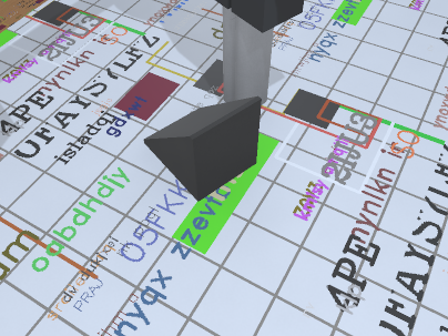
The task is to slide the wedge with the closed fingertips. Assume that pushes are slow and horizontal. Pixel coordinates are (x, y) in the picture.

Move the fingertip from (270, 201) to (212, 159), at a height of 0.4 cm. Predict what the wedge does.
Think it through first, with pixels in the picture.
In the picture, it goes mostly left.
The center of mass is at (206, 141). Projected to the push's height, it's at (206, 155).
The push's line passes through the center of mass.
Pushing left, through the center of mass, slides it with almost no turn.
Answer: It slides along with almost no turn.
